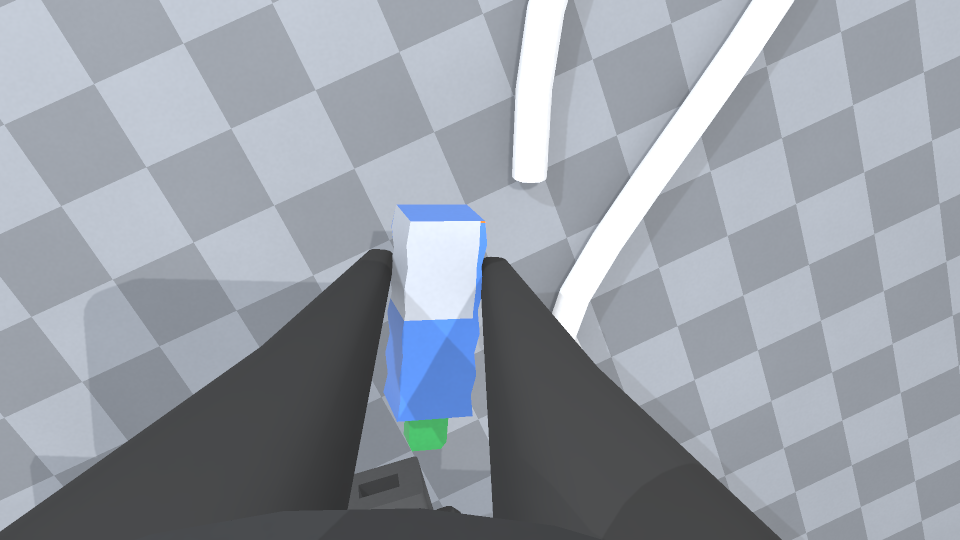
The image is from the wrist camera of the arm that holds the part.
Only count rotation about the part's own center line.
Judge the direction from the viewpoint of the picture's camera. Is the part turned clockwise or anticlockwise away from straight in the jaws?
anticlockwise
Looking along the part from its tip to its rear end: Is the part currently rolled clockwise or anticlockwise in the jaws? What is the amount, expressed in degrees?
clockwise, 15.9 degrees
